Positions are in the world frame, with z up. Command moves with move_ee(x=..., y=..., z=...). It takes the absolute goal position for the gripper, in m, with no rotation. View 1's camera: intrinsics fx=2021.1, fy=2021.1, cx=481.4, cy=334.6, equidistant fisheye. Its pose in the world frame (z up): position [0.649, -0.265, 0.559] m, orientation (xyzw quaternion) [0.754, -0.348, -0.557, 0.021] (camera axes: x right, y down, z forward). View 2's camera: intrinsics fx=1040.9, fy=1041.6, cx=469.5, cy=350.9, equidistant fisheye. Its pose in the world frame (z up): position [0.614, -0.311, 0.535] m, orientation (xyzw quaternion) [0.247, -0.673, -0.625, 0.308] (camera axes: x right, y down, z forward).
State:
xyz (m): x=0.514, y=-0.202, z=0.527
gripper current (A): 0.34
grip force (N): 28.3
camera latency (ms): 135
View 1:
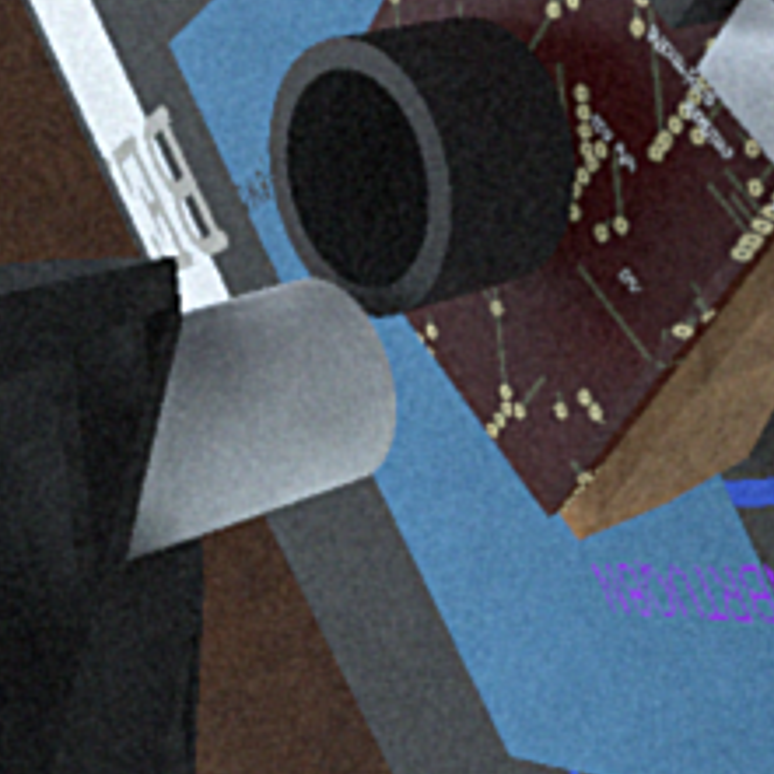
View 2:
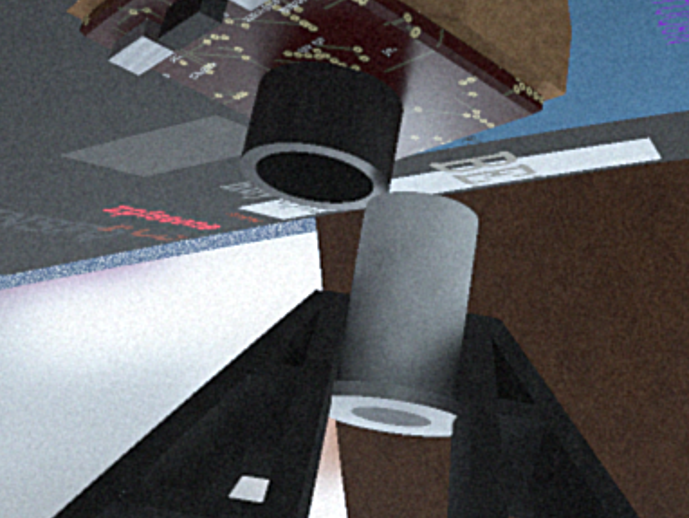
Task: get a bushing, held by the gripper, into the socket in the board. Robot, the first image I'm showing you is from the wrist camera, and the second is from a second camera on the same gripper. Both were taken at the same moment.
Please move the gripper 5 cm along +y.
move_ee(x=0.514, y=-0.152, z=0.527)
